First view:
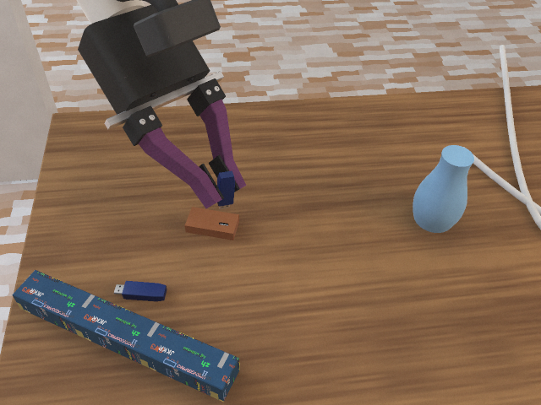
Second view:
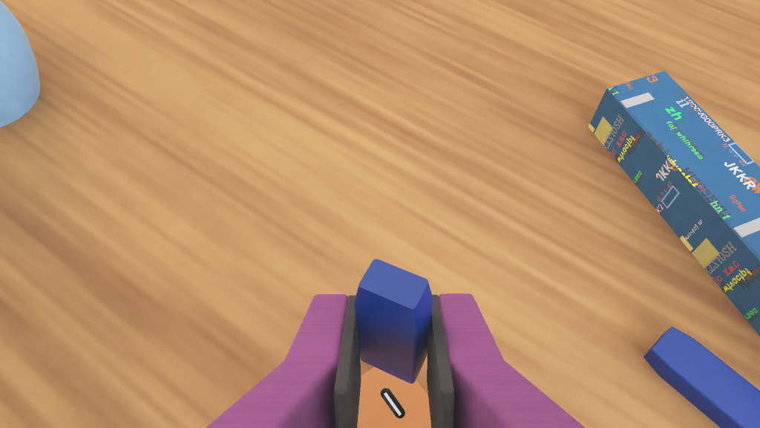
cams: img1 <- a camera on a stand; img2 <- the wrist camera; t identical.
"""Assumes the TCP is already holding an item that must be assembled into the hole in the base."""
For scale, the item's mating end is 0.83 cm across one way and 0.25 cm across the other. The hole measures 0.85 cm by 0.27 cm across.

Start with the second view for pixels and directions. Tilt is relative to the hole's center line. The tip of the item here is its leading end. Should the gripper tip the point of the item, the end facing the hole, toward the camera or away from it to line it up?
Away from it
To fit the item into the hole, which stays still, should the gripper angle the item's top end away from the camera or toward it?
Angle the top end 3 degrees toward the camera.
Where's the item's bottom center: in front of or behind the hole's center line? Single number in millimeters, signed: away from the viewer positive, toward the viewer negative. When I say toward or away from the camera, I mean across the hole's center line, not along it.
1.1
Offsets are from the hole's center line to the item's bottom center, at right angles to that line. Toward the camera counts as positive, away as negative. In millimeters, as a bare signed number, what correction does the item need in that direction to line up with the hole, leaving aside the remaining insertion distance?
1.1
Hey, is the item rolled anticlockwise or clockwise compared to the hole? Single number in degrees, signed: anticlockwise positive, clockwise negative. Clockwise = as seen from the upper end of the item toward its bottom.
28
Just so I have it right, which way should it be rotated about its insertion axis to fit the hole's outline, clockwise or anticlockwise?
Clockwise
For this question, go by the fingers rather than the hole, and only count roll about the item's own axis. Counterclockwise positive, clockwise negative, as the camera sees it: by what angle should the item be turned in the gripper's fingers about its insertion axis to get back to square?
26°
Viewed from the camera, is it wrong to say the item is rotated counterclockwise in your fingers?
Yes
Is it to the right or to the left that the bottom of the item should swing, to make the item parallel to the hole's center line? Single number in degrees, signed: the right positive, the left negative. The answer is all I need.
-3
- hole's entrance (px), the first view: (223, 224)
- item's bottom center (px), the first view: (224, 208)
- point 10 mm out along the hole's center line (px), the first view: (223, 216)
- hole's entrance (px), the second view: (392, 402)
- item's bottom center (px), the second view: (393, 370)
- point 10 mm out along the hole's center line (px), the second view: (394, 390)
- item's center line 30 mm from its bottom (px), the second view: (393, 305)
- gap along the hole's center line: 20.5 mm
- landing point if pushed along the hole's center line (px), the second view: (389, 398)
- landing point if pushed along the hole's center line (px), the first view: (225, 224)
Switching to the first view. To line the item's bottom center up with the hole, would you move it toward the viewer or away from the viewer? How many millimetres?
away, 0.5 mm
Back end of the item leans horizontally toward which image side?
Right
